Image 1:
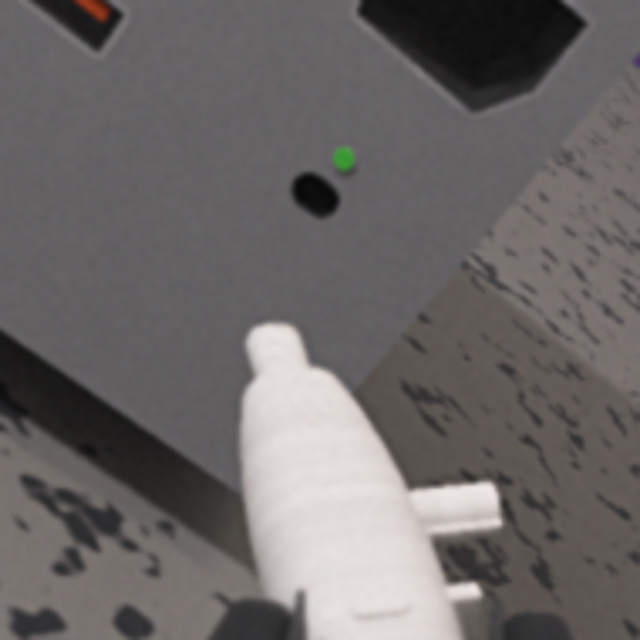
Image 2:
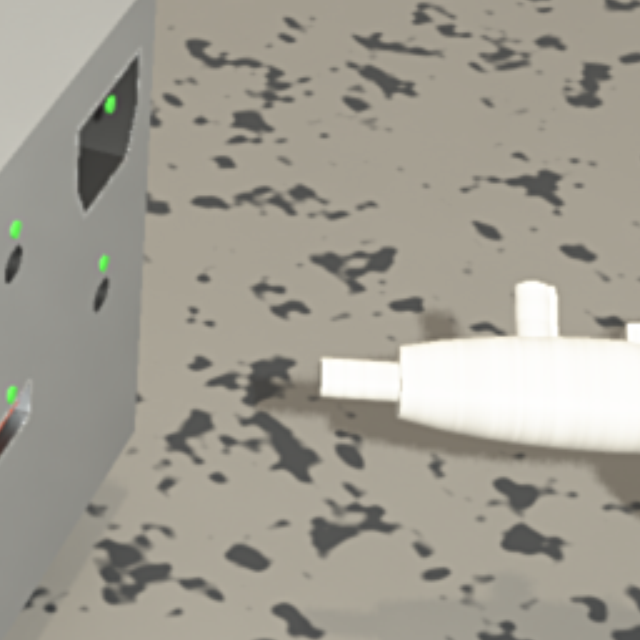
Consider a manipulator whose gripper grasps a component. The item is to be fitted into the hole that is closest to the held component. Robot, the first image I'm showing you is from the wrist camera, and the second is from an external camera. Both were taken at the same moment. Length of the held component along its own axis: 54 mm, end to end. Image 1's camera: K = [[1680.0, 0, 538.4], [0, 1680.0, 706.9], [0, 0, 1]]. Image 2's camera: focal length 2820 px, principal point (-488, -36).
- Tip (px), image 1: (272, 341)
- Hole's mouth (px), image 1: (315, 195)
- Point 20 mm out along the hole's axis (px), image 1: (297, 265)
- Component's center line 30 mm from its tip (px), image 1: (348, 572)
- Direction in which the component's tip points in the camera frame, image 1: [-0.29, -0.72, 0.63]
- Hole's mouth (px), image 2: (101, 294)
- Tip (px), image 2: (320, 377)
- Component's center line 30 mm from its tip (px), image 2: (583, 394)
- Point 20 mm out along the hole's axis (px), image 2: (259, 336)
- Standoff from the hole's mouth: 27.3 mm
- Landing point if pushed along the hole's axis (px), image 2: (103, 318)
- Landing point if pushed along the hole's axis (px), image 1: (299, 236)

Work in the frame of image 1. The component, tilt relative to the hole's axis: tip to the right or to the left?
Left

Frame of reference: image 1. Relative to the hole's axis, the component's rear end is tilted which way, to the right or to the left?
Right

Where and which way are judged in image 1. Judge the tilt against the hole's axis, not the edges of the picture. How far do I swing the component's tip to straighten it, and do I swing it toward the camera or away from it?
9°, away from the camera

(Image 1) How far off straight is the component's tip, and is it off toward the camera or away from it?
9°, toward the camera

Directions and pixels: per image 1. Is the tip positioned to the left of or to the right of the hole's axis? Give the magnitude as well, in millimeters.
Left, 0.5 mm

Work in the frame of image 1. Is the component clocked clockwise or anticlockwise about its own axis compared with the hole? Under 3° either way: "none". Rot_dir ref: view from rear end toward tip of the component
Anticlockwise

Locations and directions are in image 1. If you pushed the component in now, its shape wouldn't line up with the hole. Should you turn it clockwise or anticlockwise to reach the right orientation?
Turn it clockwise.

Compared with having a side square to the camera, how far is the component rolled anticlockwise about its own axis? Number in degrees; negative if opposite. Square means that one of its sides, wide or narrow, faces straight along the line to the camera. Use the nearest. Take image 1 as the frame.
-15

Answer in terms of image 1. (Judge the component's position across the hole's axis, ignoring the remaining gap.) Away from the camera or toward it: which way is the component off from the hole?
away

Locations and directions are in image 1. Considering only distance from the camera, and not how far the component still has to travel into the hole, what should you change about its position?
Move it closer to the camera

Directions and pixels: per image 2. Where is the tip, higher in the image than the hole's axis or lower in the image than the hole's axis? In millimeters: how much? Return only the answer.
Lower, 2.8 mm

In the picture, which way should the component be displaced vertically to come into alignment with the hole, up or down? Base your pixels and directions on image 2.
Up

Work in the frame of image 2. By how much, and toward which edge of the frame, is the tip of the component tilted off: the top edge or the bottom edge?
12° toward the bottom edge

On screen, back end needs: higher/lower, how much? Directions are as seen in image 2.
Lower, 12°
